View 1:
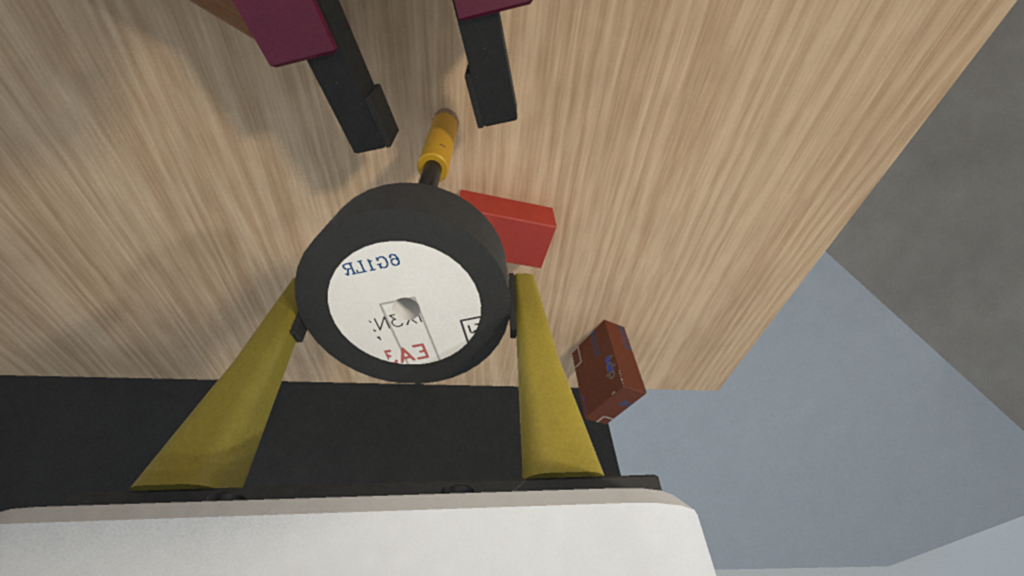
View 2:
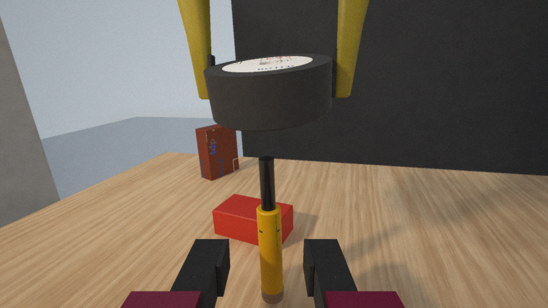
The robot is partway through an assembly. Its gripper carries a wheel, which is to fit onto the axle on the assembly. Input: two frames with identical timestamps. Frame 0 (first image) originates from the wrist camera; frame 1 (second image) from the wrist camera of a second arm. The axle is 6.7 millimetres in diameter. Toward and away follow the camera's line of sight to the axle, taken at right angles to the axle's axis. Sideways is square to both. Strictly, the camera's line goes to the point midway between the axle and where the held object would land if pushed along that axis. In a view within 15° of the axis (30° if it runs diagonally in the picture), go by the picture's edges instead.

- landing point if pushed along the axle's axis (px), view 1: (426, 234)
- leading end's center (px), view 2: (271, 109)
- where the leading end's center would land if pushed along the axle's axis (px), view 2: (273, 150)
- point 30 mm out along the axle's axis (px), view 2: (262, 87)
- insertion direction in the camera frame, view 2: [0.04, 0.95, 0.31]
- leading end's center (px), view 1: (418, 269)
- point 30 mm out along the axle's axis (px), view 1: (407, 259)
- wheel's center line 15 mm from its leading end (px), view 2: (268, 75)

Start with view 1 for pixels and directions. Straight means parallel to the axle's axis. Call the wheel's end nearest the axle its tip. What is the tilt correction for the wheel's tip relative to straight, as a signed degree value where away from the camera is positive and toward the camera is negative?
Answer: -9°

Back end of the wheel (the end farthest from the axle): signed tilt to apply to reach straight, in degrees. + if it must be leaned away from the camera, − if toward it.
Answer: 9°

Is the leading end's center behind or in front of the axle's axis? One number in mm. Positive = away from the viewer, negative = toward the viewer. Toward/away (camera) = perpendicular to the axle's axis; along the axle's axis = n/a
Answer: 11.5

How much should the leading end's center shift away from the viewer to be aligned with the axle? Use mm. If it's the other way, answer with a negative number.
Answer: -11.5
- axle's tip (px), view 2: (266, 158)
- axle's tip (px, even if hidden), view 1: (423, 201)
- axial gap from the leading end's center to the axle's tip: 19.1 mm

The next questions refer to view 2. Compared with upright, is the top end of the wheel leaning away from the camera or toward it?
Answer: toward

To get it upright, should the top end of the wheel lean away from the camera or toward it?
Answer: away
